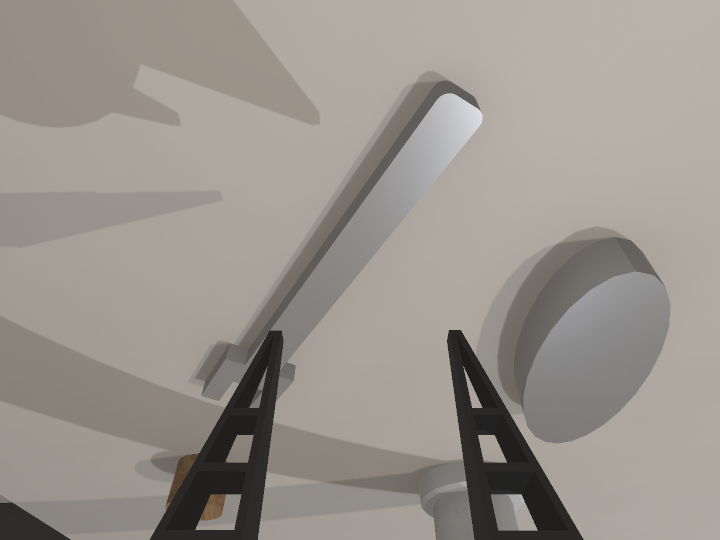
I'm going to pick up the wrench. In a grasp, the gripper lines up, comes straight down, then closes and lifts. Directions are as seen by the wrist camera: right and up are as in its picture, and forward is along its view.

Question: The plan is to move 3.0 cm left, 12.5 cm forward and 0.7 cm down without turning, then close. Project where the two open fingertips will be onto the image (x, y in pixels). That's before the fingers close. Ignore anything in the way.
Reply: [265, 318] and [354, 318]

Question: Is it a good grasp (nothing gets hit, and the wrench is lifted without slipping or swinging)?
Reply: No
